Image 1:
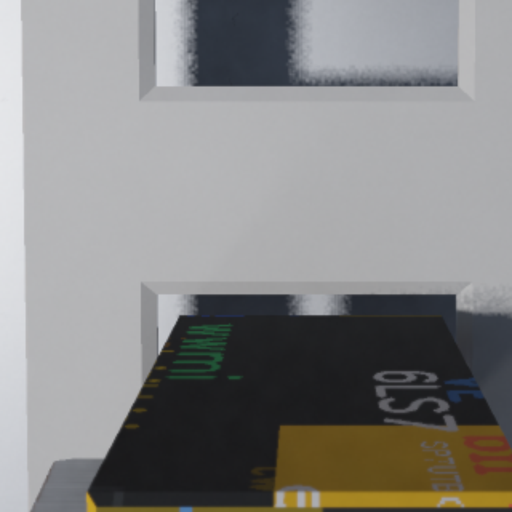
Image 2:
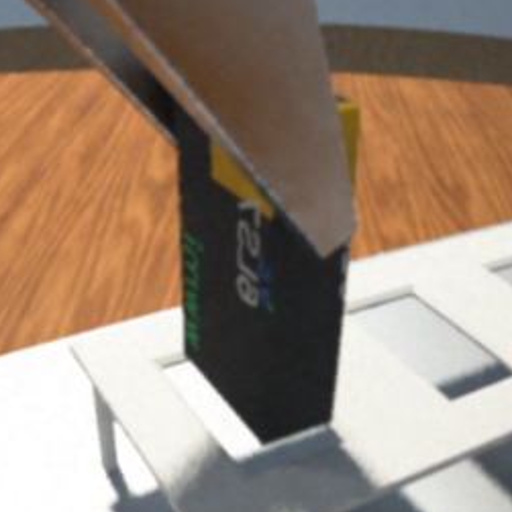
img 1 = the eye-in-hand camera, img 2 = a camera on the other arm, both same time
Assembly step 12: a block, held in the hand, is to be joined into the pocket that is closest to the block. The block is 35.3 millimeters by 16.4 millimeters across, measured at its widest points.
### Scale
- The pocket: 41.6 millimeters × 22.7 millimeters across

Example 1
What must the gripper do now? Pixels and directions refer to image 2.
It's lined up and straight, so push it straight in.
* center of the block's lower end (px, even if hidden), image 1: [310, 373]
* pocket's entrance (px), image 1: [306, 377]
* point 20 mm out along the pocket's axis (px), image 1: [306, 422]
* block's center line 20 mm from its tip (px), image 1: [310, 418]
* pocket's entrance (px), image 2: [248, 397]
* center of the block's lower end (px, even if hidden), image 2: [254, 389]
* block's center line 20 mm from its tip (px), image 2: [256, 308]
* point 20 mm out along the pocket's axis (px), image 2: [250, 318]
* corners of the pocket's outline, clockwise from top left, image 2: [159, 362], [246, 336], [346, 437], [249, 473]
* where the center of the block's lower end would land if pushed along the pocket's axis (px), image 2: [253, 397]
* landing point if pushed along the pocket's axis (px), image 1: [310, 369]
